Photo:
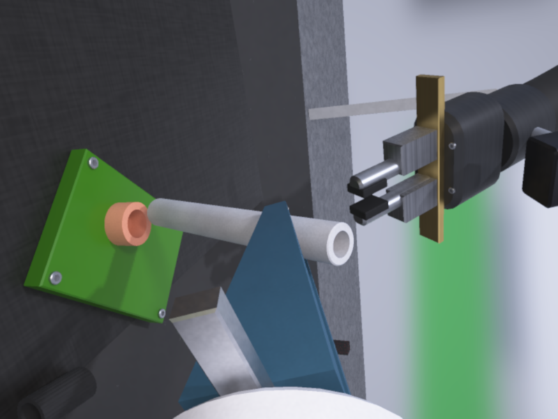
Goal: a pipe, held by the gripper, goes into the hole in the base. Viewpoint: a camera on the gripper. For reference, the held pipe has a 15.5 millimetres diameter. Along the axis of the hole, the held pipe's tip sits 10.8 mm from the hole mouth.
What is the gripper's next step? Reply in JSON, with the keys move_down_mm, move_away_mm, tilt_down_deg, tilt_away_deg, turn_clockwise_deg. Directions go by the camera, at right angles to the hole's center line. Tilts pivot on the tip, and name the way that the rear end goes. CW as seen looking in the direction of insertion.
{"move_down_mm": 6.2, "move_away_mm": -5.9, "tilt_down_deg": -6, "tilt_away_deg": 24, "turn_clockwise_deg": 0}
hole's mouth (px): (137, 223)
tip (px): (159, 212)
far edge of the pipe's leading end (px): (172, 212)
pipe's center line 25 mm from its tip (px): (184, 216)
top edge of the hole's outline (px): (137, 209)
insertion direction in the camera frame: [-0.94, 0.02, 0.35]
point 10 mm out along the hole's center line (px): (152, 223)
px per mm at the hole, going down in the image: 1.8
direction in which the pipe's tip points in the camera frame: [-0.71, -0.09, 0.70]
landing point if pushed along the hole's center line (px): (144, 212)
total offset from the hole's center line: 9 mm
